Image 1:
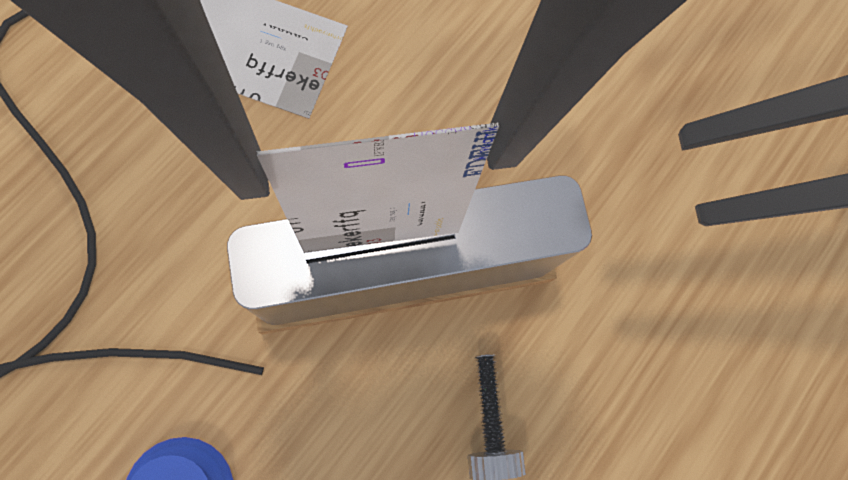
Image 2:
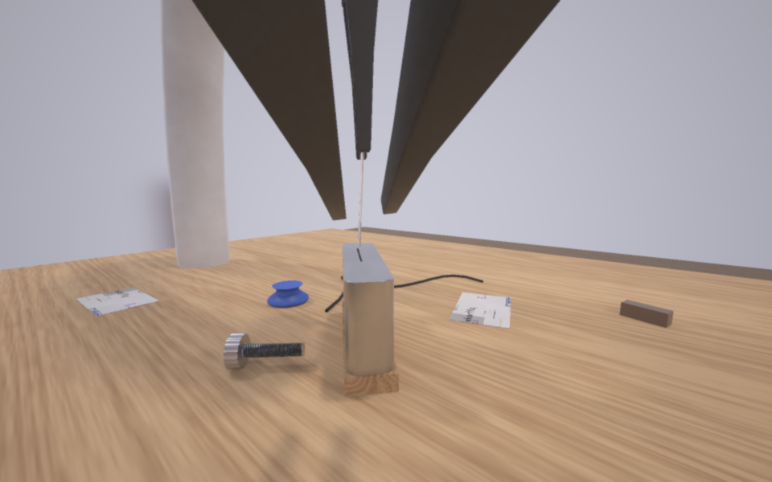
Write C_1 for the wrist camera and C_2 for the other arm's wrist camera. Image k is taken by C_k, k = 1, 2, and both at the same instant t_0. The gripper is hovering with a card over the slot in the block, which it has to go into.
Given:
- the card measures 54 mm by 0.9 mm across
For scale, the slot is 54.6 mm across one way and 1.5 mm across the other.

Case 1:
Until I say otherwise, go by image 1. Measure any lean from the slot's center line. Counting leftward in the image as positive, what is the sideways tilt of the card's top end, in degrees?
2°

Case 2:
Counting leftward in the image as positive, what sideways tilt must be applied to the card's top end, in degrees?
-2°

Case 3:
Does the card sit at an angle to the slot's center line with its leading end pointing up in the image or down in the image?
down

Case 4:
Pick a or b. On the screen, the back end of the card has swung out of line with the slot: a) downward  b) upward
b

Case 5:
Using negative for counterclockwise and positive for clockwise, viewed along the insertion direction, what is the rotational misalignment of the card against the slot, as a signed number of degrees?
+2°

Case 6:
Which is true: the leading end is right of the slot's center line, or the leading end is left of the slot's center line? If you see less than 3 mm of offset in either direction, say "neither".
neither

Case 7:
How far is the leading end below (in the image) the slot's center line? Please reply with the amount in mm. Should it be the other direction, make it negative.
-0.1

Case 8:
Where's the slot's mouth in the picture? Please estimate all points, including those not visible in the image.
(381, 248)

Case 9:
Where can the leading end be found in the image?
(381, 242)

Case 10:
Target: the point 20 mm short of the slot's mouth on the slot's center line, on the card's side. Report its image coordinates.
(382, 236)

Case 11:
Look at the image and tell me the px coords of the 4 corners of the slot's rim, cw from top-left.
(308, 259), (452, 234), (452, 238), (308, 263)

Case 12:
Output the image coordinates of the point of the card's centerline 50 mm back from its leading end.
(380, 193)

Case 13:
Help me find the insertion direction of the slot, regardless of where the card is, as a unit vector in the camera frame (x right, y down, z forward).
[-0.09, 0.23, 0.97]

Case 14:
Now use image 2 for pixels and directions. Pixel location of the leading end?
(359, 241)

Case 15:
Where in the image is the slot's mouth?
(359, 254)

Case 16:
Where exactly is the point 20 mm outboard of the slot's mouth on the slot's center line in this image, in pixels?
(358, 229)

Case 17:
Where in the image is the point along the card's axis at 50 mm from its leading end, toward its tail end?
(361, 179)

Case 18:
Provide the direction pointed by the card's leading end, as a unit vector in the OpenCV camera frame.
[-0.05, 0.99, 0.14]

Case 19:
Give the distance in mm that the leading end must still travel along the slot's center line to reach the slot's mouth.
10.4 mm

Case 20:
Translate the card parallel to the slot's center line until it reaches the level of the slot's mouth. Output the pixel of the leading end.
(359, 254)

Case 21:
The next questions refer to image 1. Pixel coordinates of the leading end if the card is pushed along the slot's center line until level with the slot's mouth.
(381, 248)

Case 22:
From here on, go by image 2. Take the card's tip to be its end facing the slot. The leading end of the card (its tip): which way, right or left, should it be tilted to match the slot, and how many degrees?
Right, 3°
